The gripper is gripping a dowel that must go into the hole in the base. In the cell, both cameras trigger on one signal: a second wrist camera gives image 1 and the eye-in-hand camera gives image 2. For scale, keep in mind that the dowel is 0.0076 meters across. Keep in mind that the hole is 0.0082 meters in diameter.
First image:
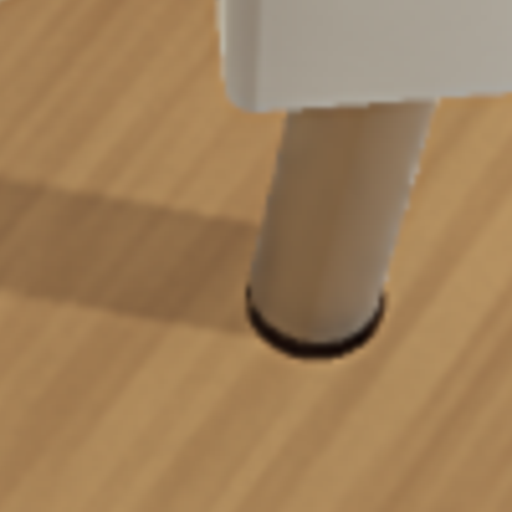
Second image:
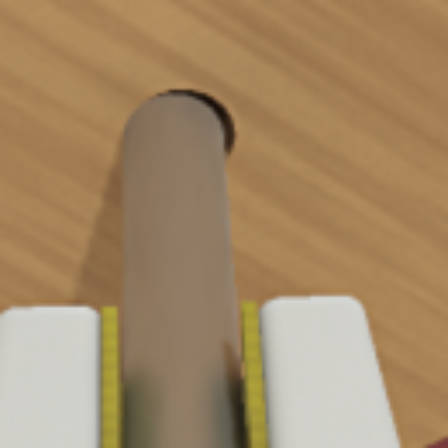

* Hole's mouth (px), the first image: [315, 300]
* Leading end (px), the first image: [314, 285]
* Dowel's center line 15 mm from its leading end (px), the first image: [353, 137]
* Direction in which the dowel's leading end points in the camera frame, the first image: [-0.14, 0.61, 0.78]
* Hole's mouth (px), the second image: [181, 135]
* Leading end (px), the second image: [173, 140]
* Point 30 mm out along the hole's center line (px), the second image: [191, 383]
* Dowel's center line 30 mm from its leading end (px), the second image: [180, 348]
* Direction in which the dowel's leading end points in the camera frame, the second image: [-0.01, -0.55, 0.84]
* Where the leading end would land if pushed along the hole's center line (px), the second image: [172, 136]
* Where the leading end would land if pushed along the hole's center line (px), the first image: [314, 290]

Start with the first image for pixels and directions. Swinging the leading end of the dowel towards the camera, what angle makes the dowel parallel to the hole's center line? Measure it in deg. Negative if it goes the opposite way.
-1

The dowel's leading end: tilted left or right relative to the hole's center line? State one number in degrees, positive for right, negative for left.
-6

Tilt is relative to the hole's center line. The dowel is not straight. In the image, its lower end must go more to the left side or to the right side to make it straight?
right

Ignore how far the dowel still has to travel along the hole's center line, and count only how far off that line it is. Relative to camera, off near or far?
Far

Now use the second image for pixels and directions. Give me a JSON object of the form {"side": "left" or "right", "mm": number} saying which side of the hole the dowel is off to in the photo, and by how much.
{"side": "left", "mm": 0.6}

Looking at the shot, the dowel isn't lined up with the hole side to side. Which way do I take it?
Right
